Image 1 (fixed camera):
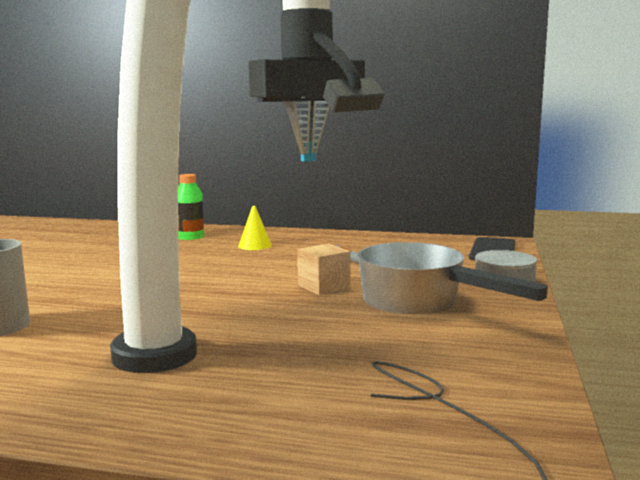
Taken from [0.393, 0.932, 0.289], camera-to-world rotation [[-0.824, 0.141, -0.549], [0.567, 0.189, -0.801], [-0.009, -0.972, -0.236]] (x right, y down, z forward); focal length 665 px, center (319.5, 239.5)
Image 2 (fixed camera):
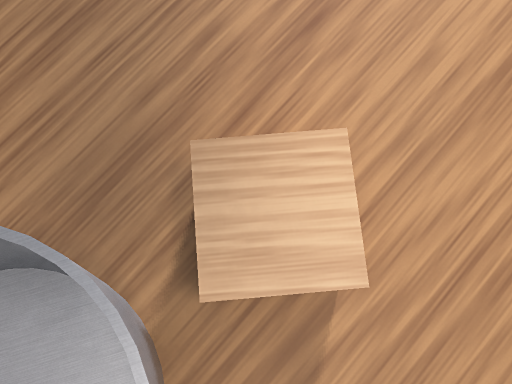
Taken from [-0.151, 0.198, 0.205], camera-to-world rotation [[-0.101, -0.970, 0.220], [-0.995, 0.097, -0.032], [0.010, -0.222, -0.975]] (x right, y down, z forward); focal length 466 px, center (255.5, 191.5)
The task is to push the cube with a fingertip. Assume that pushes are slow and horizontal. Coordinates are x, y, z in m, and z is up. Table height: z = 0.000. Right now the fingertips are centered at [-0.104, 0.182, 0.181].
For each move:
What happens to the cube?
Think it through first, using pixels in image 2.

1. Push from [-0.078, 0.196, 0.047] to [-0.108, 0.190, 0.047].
Center of mass: [272, 224]
Path: [236, 94] to [261, 170]
The line of the push goes through the center of mass.
That leaves almost no lever to turn it.
Answer: It slides along with almost no turn.
